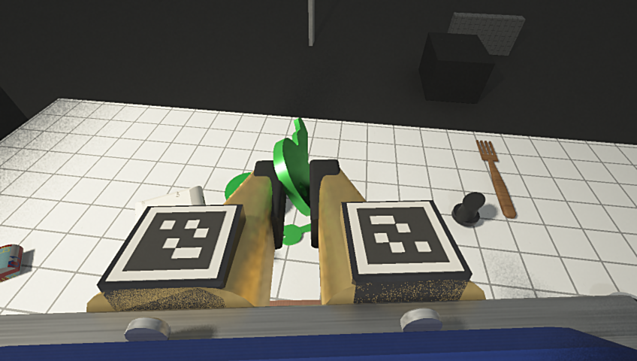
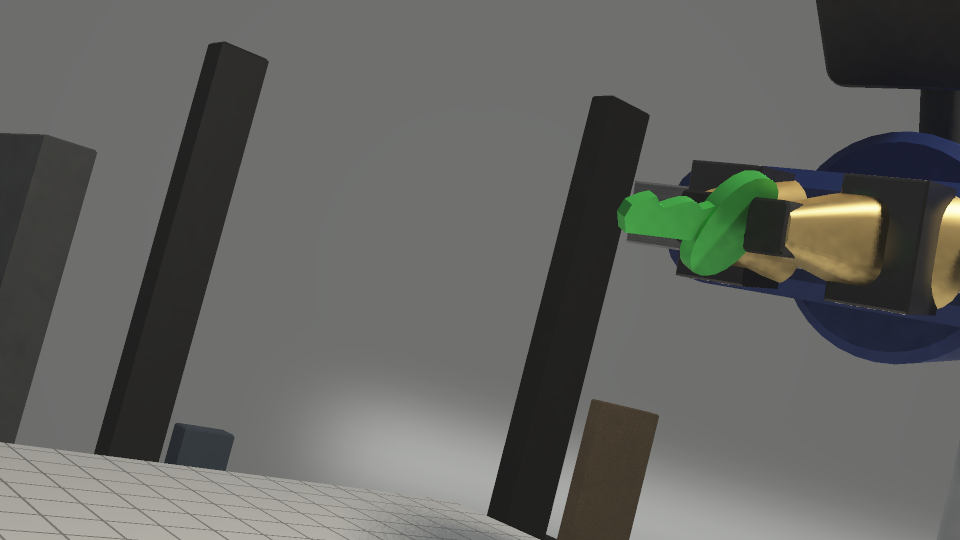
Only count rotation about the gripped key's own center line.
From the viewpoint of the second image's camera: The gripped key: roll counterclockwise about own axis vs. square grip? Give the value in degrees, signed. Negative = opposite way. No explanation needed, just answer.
-28
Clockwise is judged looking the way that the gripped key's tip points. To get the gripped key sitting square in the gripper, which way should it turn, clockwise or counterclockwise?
Clockwise
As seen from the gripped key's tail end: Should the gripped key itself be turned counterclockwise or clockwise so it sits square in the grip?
Clockwise
